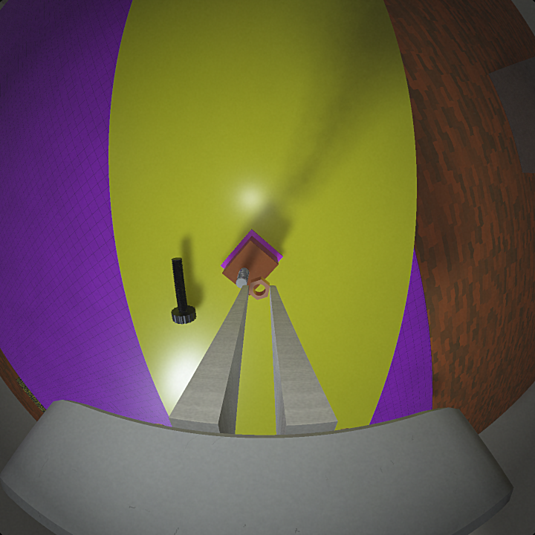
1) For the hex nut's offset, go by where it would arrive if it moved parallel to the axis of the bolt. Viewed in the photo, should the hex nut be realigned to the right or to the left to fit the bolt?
Left
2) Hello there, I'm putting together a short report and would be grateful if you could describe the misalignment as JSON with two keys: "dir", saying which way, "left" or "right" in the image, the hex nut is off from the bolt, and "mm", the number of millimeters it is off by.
{"dir": "right", "mm": 12}
